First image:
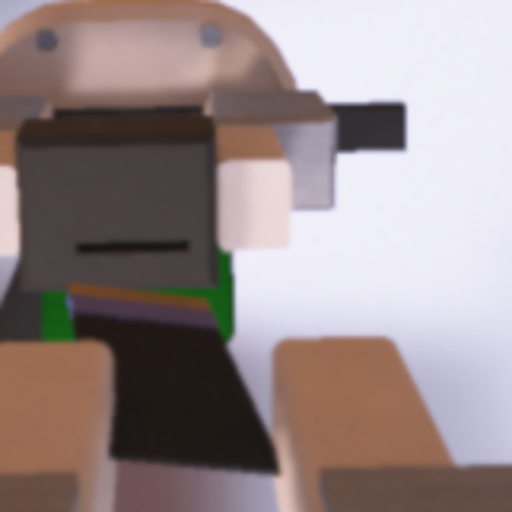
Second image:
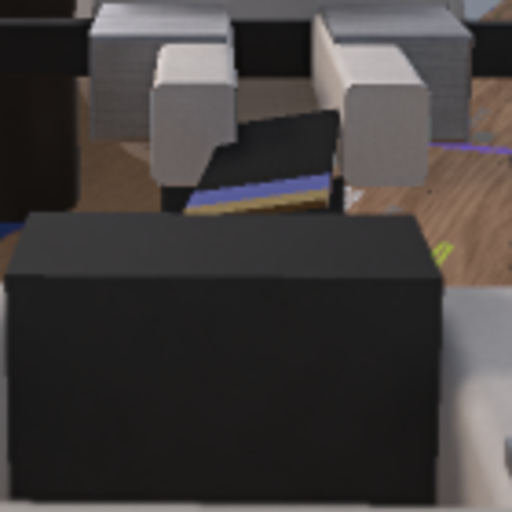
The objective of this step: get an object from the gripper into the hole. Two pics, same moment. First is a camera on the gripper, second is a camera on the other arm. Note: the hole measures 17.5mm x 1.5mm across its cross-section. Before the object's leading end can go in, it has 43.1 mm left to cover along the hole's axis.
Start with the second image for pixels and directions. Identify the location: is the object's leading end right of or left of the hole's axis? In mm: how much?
Right, 1.3 mm
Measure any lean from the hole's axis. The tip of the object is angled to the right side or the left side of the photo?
It is angled to the left side.
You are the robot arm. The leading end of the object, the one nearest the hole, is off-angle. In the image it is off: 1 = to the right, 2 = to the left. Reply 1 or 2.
2
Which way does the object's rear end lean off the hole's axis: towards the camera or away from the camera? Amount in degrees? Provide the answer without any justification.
Away, 1°
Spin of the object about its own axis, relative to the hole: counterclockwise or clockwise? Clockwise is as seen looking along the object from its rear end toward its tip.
Clockwise
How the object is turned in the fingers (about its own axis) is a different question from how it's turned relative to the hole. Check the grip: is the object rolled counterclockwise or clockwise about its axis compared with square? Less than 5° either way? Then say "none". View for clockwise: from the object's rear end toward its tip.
Clockwise
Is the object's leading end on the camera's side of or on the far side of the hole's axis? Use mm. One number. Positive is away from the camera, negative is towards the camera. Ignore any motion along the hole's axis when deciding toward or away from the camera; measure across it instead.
7.2
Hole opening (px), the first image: [132, 247]
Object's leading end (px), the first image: [137, 294]
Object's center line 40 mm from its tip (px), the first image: [182, 441]
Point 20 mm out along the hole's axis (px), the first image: [128, 288]
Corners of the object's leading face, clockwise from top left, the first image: [68, 282], [206, 299], [205, 306], [66, 290]
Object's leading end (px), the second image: [254, 212]
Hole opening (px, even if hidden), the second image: [248, 292]
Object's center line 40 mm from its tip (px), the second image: [280, 126]
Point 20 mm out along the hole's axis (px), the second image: [242, 217]
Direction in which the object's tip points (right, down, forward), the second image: [-0.15, 0.17, -0.98]
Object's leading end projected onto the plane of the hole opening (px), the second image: [270, 372]
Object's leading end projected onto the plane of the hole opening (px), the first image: [144, 203]
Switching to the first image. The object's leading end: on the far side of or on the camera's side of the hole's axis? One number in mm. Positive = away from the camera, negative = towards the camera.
-7.2
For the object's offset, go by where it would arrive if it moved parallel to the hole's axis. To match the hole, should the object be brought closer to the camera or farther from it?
Farther
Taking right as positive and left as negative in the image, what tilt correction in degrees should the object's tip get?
7°
